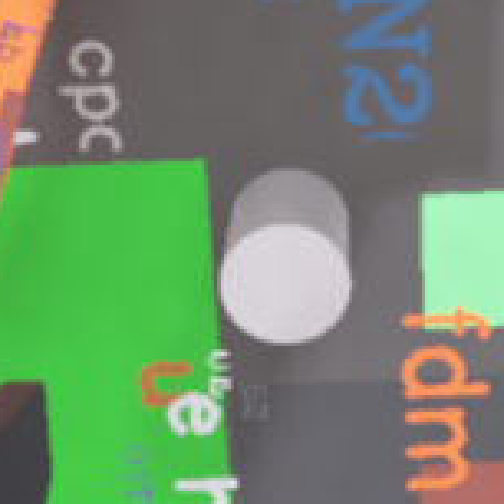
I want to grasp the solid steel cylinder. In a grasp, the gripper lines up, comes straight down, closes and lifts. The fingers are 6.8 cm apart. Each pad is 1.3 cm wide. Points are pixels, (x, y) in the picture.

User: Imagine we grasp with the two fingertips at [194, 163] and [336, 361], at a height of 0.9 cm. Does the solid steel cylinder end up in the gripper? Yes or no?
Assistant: Yes
